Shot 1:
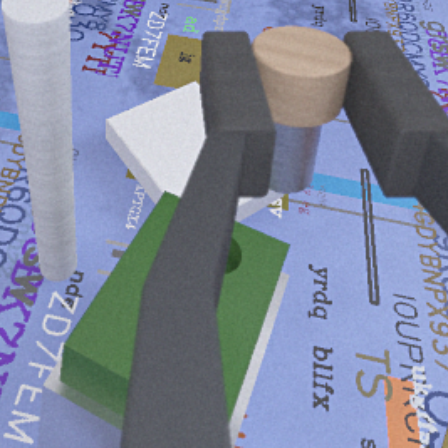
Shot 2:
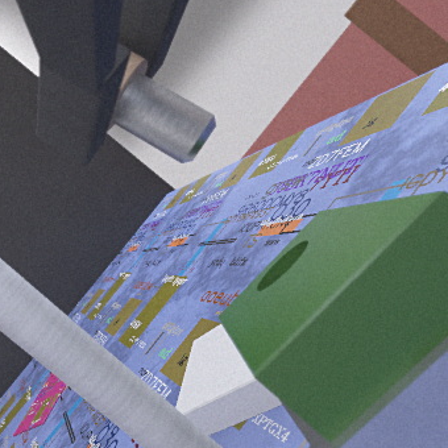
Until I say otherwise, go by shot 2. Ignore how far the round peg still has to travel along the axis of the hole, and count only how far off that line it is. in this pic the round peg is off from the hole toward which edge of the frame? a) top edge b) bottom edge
a
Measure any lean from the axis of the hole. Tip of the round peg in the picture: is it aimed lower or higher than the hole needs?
higher
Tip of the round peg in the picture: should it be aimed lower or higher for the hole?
lower
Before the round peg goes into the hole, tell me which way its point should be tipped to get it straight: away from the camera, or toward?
Toward
